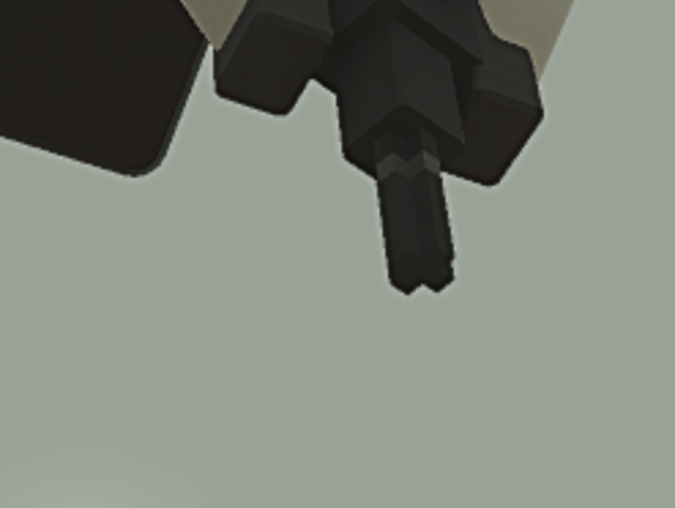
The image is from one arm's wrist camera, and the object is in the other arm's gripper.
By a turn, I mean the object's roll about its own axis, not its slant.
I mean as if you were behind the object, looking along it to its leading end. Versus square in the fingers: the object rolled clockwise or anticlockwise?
Anticlockwise
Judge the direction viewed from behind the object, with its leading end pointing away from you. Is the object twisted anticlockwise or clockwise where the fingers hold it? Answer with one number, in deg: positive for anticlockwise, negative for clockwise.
17.4
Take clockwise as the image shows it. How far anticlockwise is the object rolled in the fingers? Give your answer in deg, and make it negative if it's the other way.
-17.4
